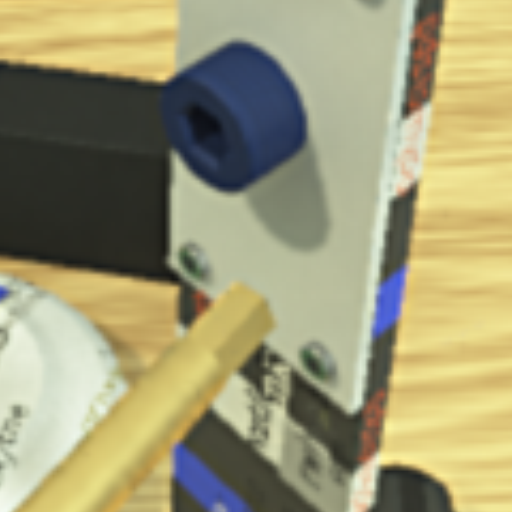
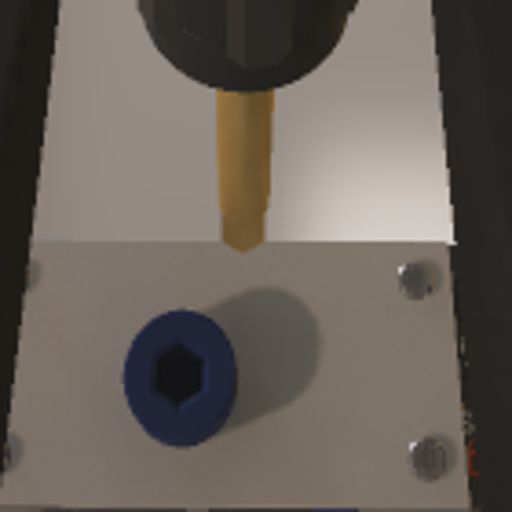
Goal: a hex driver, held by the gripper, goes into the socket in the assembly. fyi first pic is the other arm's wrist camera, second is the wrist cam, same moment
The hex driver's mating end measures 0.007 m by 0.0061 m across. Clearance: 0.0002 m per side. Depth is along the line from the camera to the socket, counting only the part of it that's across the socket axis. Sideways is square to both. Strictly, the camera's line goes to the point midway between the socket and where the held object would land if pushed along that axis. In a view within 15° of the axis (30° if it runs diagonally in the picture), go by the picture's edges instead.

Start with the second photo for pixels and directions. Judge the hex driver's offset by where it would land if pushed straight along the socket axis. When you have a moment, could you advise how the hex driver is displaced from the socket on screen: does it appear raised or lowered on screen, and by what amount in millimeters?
Raised, 16.3 mm
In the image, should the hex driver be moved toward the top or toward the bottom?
Bottom
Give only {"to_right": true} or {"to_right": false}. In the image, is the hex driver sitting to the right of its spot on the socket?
{"to_right": true}
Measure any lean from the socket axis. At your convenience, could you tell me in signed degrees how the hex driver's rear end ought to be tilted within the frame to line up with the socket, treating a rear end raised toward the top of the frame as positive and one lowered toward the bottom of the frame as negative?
-9°
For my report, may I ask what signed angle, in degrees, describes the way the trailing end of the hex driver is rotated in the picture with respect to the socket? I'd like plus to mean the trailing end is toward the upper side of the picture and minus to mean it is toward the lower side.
+9°
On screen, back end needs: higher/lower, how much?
Lower, 9°
